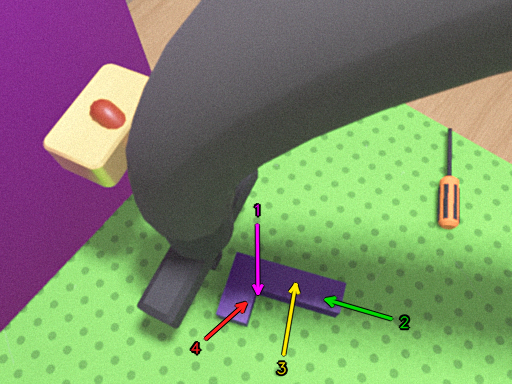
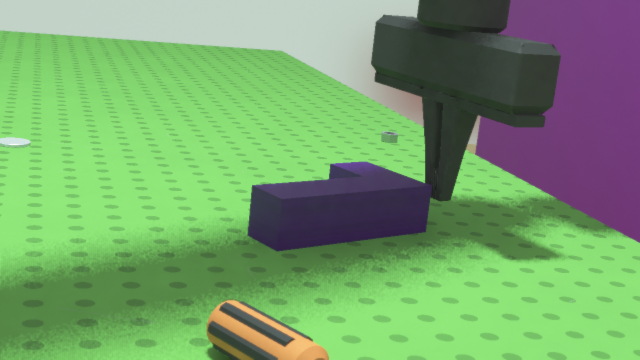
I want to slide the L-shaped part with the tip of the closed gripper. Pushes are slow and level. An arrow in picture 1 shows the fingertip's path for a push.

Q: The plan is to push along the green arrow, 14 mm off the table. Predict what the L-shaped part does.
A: It slides along with almost no turn.
